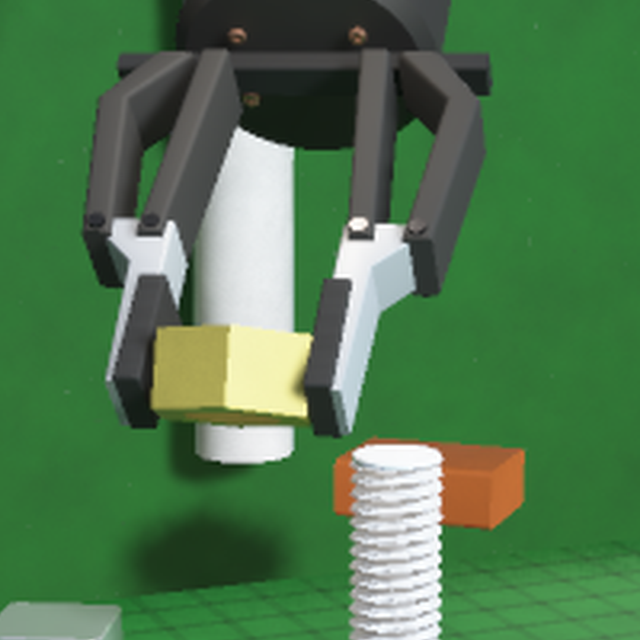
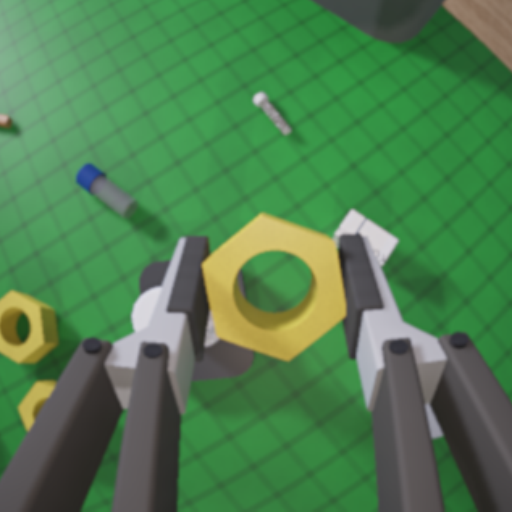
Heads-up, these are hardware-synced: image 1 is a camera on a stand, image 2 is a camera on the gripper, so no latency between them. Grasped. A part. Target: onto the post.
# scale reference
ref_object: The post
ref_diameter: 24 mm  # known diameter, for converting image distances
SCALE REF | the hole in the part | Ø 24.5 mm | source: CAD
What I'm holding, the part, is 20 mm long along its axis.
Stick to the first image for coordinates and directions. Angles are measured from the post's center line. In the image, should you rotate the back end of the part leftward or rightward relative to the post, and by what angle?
Leftward, 3.5°
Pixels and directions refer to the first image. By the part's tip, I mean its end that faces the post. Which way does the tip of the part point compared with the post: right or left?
Left
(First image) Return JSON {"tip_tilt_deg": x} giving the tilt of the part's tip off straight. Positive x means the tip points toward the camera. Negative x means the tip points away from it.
{"tip_tilt_deg": 18.0}
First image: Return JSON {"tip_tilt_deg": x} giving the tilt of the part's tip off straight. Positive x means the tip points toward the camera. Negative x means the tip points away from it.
{"tip_tilt_deg": 18.0}
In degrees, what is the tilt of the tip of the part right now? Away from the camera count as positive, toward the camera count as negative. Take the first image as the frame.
-18.0°
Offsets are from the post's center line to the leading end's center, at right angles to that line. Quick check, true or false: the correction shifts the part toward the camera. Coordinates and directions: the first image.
False
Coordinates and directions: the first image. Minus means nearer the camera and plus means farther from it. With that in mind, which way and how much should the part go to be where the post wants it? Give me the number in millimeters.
+5 mm
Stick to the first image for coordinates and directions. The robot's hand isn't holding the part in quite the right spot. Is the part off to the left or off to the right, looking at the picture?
It's off to the left.
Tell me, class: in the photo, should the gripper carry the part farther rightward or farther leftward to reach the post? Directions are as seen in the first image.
It should carry it farther rightward.
